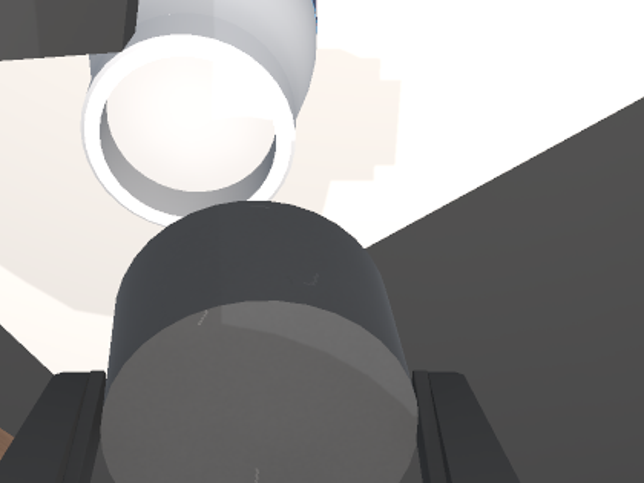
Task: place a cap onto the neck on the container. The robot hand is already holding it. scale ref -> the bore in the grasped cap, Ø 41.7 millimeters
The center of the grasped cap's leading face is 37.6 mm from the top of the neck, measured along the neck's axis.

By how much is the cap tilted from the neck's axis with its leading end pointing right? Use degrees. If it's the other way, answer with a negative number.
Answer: -4

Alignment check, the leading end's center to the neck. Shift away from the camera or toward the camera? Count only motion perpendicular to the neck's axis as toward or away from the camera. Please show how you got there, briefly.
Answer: Leading end at (252, 325), neck at (188, 141)
Gap along the axis ≈ 37.6 mm
Pushed straight on, it lands at (259, 207)
Its miss has a component of 56.3 px away from the camera
Scale that way ≈ 4.69 px/mm
Offset = 56.3 / 4.69 = 12.0 mm
Final answer: toward

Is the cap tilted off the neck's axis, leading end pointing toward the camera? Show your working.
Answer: Leading end at (252, 325)
30 mm back along its center line: (261, 436)
If it were straight, that would be at (245, 450)
The difference has a component of 15.0 px toward the camera
At about 4.95 px/mm, that's 15.0 / 4.95 = 3.0 mm
Its rear end leans asin(3.0 / 30) = 6° that way, so its leading end points away from the camera
Final answer: no

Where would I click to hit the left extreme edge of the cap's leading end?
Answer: (114, 314)

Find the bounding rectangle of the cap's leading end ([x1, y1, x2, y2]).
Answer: [114, 200, 388, 432]

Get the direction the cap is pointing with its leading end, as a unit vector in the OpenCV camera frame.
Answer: [-0.07, -0.60, 0.80]

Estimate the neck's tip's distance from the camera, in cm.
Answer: 20.3 cm
